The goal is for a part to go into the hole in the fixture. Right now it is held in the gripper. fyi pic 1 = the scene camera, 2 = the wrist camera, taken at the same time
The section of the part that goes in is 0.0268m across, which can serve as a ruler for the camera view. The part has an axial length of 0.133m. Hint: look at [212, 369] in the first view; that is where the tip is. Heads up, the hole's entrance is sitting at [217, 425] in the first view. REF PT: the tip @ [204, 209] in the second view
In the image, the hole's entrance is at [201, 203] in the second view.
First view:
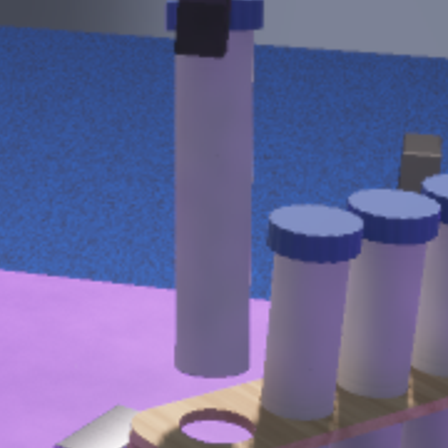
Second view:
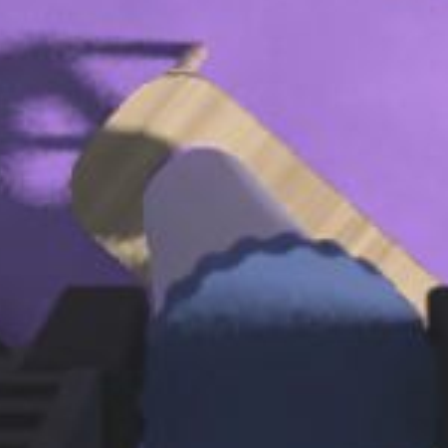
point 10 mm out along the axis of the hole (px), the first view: [219, 401]
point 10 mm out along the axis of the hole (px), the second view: [196, 214]
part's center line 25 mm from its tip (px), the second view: [213, 229]
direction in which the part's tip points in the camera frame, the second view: [-0.12, -0.04, 0.99]
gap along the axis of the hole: 21 mm
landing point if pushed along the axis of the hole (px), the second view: [212, 187]
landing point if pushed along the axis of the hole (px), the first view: [207, 420]
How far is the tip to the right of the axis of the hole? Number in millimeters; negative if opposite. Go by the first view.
-4
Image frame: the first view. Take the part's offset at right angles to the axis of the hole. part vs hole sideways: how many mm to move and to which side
4 mm, right
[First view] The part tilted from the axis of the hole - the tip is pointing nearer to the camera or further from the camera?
nearer
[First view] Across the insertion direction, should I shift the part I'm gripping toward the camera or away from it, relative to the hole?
I should shift it toward the camera.
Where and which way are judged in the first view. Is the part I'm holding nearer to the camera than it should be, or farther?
It's farther than it should be.
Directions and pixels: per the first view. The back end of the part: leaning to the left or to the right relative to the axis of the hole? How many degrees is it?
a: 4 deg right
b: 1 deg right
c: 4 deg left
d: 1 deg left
c
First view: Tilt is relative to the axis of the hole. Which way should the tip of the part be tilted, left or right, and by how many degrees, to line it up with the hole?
Left, 4 degrees
